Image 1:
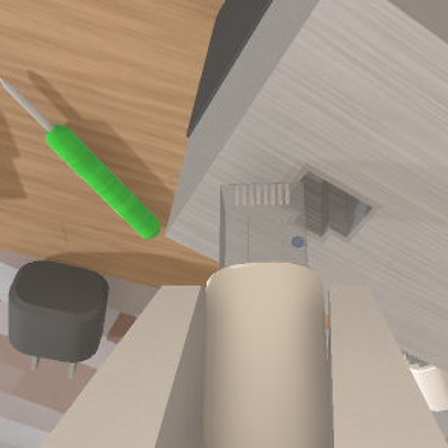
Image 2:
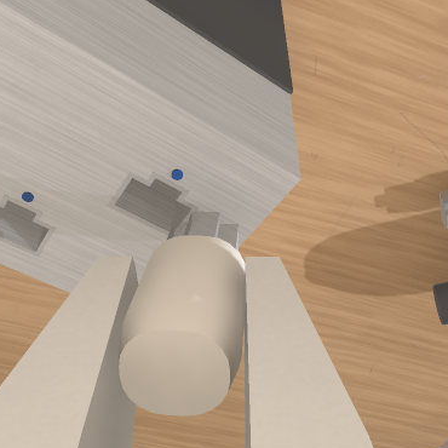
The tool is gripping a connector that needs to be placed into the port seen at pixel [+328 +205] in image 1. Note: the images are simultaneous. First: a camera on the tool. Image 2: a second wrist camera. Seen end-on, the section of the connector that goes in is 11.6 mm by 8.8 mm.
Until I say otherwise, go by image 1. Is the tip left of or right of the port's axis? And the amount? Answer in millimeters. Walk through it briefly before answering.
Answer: Tip at (263, 196), port at (328, 205)
Gap along the axis ≈ 3.9 mm
Pushed straight in, it lands at (264, 180)
Its miss has a component of 64.0 px left
Scale that way ≈ 6.63 px/mm
Offset = 64.0 / 6.63 = 9.7 mm
Answer: 9.7 mm left
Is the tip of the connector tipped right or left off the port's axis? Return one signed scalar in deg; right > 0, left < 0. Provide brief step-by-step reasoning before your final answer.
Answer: Tip at (263, 196)
30 mm back along its center line: (266, 391)
If it were straight, that would be at (249, 349)
The difference has a component of 16.0 px right
At about 8.38 px/mm, that's 16.0 / 8.38 = 1.9 mm
Its back end leans asin(1.9 / 30) = 4° that way, so its tip points left
Answer: -4
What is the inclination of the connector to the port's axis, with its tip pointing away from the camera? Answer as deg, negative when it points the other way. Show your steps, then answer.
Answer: If it were straight, the connector would be seen about 35° from end-on
It's seen about 53° from end-on
Its back end leans 53 - 35 = 18° farther from the camera, so its tip points closer to the camera
Answer: -18
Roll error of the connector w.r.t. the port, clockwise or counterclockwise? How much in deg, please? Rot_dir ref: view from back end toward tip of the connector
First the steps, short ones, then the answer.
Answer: Across its tip, its midline runs from (223, 197) to (303, 194)
Matched to the port, that would run from (227, 183) to (297, 208)
So it's rolled about 34° counterclockwise
Answer: 34° counterclockwise
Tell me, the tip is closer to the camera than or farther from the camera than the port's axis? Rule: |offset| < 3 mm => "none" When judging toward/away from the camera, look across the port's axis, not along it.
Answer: closer
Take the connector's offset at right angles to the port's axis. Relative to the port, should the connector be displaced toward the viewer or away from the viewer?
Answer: Away from the viewer
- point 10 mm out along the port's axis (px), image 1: (328, 246)
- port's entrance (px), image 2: (153, 206)
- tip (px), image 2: (206, 240)
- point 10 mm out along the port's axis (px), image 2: (147, 243)
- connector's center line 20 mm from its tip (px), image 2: (194, 291)
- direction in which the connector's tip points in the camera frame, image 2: [0.05, -0.45, 0.89]
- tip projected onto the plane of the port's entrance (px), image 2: (206, 226)
